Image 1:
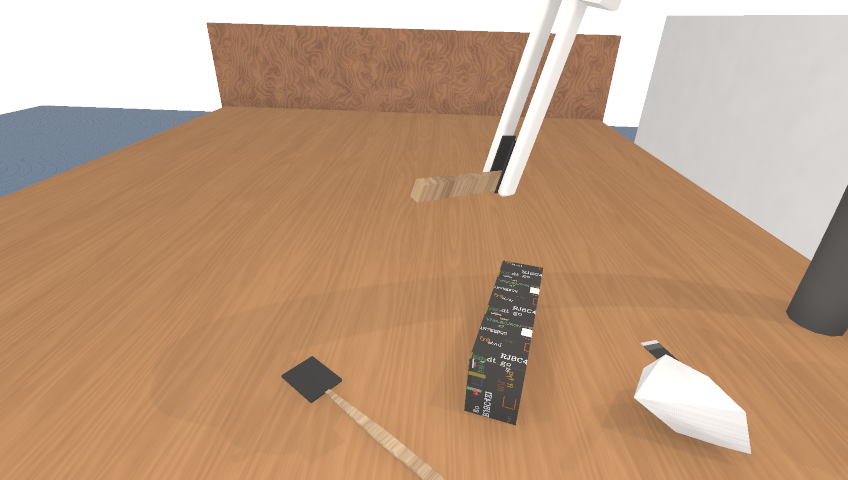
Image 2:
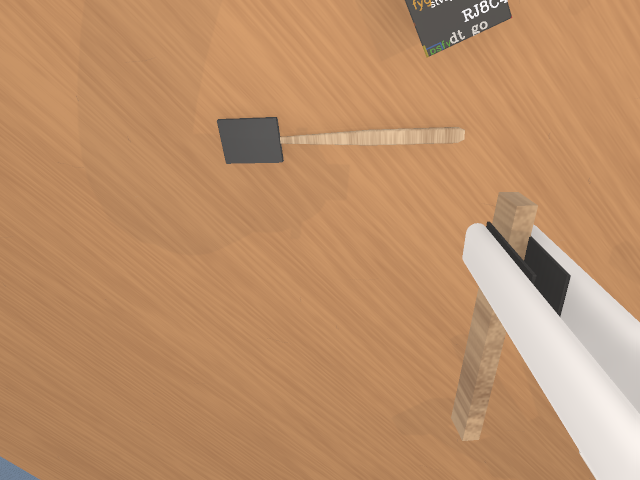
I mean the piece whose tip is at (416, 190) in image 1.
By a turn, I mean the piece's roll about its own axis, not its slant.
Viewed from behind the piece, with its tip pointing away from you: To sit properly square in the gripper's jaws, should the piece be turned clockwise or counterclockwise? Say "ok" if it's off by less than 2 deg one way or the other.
clockwise

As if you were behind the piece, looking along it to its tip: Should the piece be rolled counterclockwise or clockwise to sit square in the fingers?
clockwise
